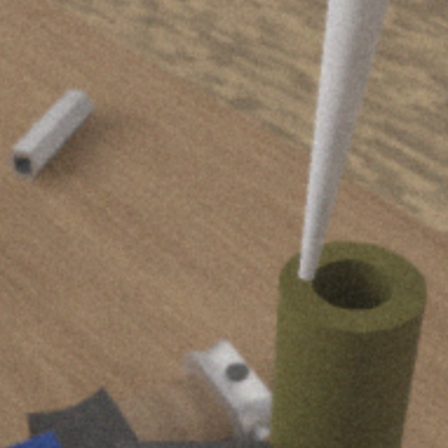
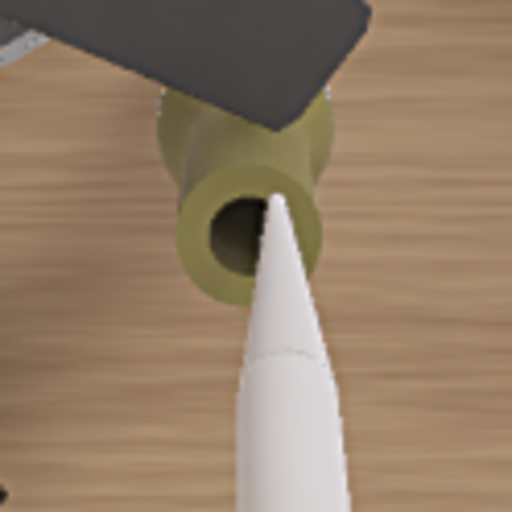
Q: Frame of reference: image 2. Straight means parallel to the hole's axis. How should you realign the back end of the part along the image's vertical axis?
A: Tilt it up

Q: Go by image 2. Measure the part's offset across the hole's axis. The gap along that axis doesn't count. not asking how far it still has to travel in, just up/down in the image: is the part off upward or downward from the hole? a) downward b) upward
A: b

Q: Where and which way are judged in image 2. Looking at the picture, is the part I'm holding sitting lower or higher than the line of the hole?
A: higher

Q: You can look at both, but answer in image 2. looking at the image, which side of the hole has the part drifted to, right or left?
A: right
